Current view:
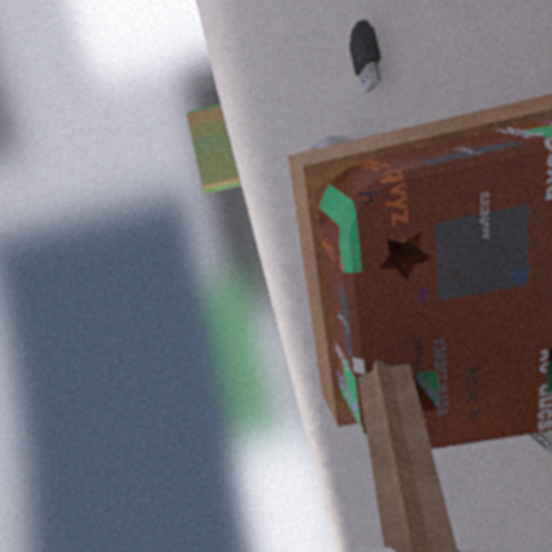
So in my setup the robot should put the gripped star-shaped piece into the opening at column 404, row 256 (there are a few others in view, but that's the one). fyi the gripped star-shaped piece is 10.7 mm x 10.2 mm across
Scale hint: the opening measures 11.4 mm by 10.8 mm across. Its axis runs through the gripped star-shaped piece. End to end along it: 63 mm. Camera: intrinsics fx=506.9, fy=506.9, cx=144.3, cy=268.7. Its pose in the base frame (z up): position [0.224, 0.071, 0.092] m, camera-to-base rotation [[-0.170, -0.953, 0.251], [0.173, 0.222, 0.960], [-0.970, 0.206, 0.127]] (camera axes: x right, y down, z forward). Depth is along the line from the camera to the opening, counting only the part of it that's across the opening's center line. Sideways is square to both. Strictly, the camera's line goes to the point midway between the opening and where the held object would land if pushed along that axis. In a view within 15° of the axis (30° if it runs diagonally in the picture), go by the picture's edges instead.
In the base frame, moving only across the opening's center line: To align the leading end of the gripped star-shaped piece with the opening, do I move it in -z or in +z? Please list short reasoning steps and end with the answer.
Move right ≈ 19.3 mm, along [0.43, -0.30, -0.85]
Move away from the camera ≈ -13.7 mm, along [-0.70, 0.49, -0.52]
z: 19.3 × -0.85 + -13.7 × -0.52 = -9.3 mm
=> -z
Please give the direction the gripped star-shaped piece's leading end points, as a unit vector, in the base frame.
[0.73, 0.64, -0.23]
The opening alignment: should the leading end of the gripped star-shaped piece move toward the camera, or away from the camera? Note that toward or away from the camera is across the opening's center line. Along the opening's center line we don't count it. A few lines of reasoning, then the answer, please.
Leading end at (385, 373), opening at (404, 256)
Gap along the axis ≈ 9.6 mm
Pushed straight in, it lands at (369, 350)
Its miss has a component of 54.4 px away from the camera
Scale that way ≈ 3.97 px/mm
Offset = 54.4 / 3.97 = 13.7 mm
=> toward
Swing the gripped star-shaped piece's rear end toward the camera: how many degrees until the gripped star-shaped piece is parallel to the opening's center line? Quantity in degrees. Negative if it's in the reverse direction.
5
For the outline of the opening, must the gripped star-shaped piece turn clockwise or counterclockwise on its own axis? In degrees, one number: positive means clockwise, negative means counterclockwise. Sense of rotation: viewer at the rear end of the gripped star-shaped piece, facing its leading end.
-15
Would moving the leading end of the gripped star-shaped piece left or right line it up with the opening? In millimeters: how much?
19.3 mm right
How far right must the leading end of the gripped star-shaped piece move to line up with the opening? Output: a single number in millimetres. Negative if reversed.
19.3
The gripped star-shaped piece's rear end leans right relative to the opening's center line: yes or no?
no
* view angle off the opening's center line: 31 degrees
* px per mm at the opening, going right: 5.0
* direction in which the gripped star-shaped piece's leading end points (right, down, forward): [0.21, -0.60, 0.77]
